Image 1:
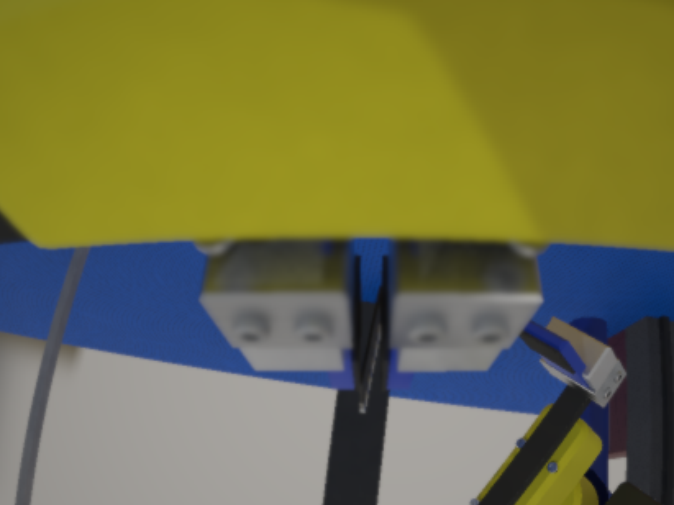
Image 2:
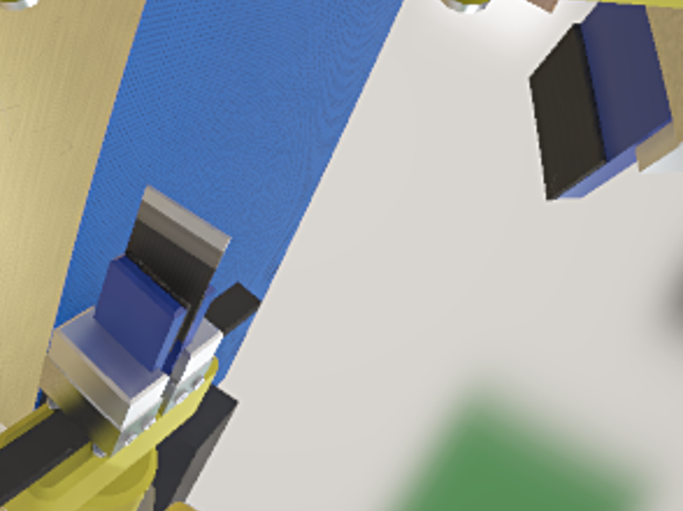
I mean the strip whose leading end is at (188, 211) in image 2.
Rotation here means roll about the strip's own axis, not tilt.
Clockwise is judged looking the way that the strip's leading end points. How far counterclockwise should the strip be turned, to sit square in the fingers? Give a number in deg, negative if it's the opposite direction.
10.6
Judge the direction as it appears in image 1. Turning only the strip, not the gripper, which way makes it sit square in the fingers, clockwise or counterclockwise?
Counterclockwise
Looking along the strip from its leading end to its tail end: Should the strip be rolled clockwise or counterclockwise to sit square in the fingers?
Clockwise
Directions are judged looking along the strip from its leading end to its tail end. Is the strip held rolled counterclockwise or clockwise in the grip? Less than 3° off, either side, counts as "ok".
Counterclockwise
